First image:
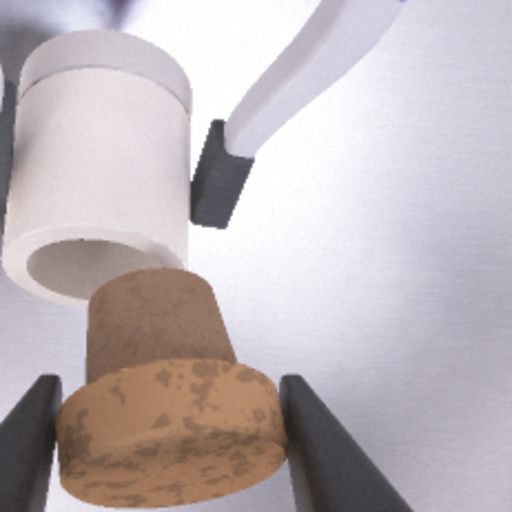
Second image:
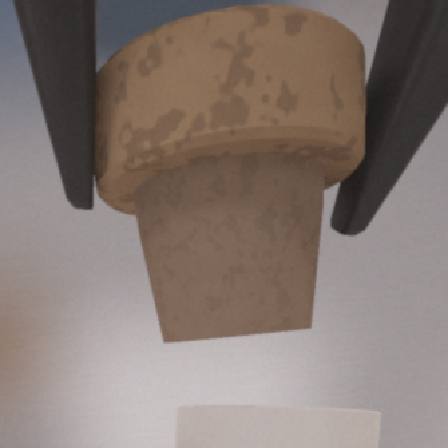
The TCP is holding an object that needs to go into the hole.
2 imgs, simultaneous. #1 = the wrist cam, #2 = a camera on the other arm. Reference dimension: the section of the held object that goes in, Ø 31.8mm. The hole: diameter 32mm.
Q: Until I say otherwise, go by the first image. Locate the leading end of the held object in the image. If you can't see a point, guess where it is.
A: [151, 304]

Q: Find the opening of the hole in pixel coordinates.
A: [95, 272]

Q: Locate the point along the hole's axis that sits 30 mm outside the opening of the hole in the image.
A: [87, 395]

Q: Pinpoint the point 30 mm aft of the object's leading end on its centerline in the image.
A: [170, 433]

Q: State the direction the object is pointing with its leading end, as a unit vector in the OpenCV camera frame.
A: [-0.13, -0.91, 0.40]

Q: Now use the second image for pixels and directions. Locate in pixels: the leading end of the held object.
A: [236, 335]

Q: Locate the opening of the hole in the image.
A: [274, 410]

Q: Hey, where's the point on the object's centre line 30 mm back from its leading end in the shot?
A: [224, 151]

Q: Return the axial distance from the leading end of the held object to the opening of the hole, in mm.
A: 13 mm

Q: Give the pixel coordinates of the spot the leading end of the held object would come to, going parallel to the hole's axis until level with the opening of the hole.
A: [233, 406]

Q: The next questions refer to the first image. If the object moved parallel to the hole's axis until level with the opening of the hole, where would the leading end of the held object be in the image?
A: [153, 250]

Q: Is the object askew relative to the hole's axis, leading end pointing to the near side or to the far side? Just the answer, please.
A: far side

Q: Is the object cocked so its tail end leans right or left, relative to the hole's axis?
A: right

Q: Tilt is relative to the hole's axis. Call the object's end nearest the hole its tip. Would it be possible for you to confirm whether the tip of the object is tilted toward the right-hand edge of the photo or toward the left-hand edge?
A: It is tilted toward the left-hand edge.

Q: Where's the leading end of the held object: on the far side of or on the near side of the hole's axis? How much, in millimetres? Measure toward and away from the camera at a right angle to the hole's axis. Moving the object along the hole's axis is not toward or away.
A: near side, 13 mm

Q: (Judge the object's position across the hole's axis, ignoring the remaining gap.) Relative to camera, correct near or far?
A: Far

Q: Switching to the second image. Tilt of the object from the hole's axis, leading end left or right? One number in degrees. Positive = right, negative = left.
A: 6
